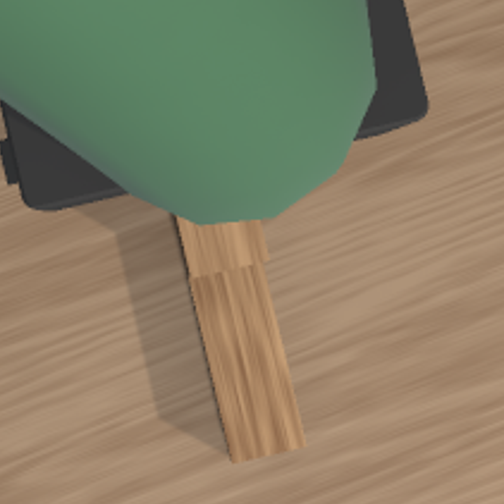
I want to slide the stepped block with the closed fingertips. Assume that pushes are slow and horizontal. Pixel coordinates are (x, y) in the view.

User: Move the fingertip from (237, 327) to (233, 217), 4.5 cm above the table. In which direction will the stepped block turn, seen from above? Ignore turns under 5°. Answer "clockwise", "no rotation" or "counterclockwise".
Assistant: no rotation
